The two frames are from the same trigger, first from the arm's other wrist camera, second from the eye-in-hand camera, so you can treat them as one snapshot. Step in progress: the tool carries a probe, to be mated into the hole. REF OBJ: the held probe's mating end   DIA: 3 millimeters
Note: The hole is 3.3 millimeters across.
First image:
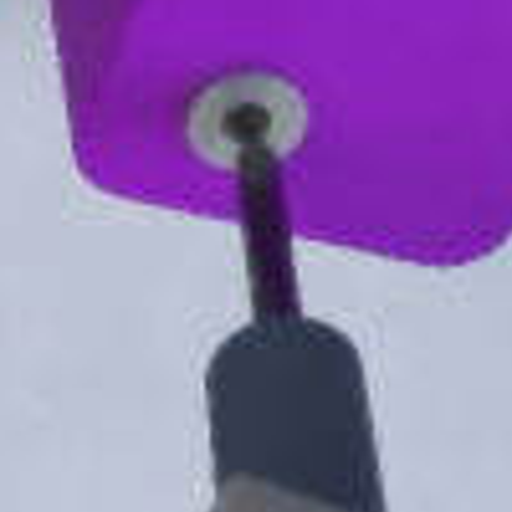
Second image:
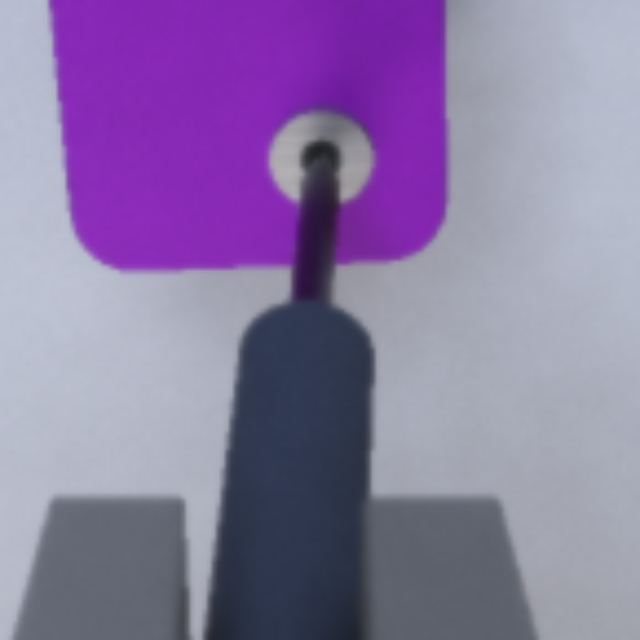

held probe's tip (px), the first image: x=253, y=127
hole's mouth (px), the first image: x=247, y=123
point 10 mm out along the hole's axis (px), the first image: x=271, y=220
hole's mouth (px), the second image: x=321, y=159
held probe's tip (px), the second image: x=322, y=155
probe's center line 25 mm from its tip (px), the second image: x=307, y=343
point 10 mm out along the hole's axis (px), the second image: x=323, y=213
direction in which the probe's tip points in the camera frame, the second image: [0.06, -0.66, 0.75]
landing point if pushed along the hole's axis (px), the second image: x=322, y=154
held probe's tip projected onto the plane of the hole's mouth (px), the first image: x=252, y=126
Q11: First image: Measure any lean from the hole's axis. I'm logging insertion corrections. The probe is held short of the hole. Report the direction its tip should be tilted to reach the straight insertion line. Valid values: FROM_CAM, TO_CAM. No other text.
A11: TO_CAM
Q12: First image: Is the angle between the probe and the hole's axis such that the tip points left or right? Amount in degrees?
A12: 3.8° right
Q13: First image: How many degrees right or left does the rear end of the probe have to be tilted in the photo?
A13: 3.8° right.
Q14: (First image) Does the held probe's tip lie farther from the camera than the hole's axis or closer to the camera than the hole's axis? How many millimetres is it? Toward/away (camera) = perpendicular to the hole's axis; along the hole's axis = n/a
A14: 0.4 mm farther
